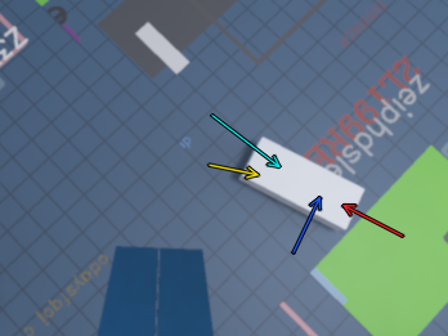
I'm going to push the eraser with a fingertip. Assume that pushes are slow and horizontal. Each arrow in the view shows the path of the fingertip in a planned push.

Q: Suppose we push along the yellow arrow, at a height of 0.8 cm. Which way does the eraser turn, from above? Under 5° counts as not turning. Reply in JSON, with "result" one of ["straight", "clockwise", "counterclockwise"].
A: {"result": "straight"}
